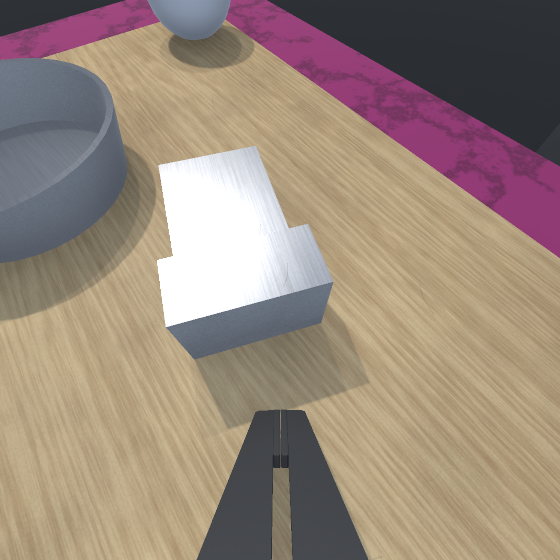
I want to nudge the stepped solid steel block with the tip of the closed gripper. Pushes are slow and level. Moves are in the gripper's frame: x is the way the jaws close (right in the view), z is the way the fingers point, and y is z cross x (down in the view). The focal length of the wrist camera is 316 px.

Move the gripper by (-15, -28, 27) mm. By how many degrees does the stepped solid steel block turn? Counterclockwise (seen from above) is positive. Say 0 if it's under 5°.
0

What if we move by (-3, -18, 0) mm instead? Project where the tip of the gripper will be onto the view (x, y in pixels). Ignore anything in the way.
(272, 372)
